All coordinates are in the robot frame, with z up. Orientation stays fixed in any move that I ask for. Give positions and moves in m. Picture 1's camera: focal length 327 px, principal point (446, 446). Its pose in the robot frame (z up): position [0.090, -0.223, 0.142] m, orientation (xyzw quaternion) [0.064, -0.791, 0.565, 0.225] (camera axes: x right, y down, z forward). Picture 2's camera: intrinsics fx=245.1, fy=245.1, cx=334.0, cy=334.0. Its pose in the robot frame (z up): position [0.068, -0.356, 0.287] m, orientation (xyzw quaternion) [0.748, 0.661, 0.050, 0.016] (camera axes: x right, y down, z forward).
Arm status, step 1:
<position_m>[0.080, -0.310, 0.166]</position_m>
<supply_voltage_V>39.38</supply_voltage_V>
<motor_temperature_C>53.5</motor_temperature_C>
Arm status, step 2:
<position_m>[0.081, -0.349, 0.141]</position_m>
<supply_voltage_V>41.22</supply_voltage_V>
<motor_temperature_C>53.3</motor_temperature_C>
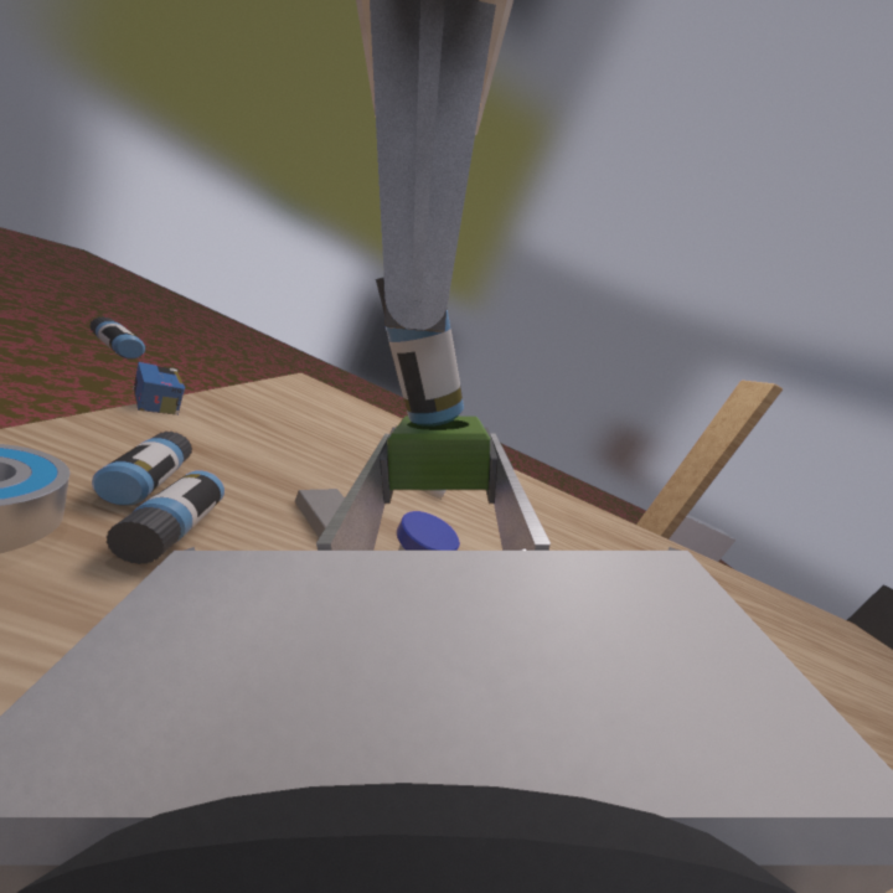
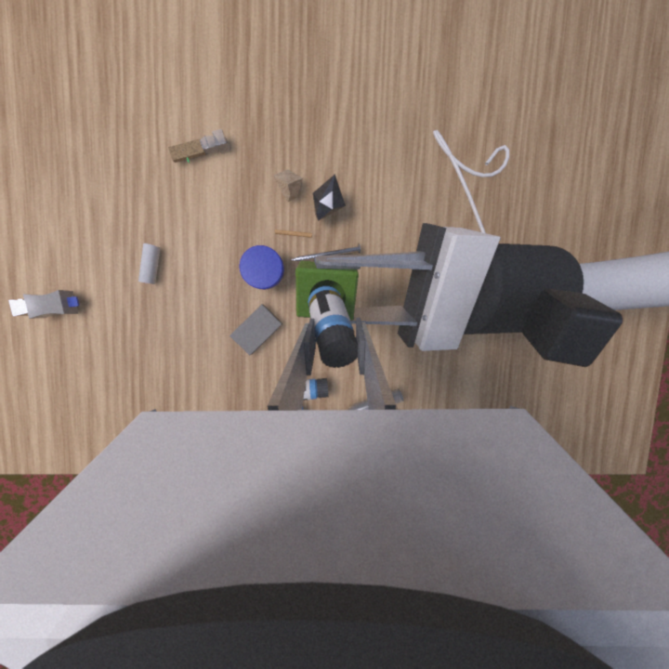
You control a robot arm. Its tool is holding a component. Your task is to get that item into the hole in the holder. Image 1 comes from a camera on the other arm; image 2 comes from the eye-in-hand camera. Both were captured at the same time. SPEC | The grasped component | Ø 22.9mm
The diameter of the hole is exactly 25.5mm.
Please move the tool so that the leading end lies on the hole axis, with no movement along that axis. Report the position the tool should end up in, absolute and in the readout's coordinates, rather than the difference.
[0.081, -0.347, 0.141]
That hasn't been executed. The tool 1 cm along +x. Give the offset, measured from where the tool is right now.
[0.010, 0.000, 0.000]
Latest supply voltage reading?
41.22 V
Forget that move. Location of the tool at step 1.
[0.080, -0.310, 0.166]
